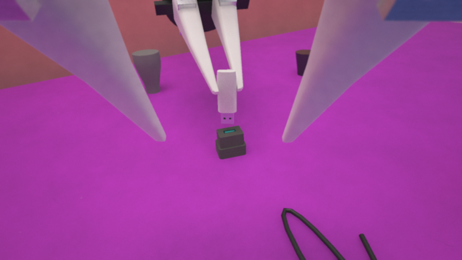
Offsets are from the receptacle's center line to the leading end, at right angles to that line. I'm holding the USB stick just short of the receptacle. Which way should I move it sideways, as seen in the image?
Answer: Right.
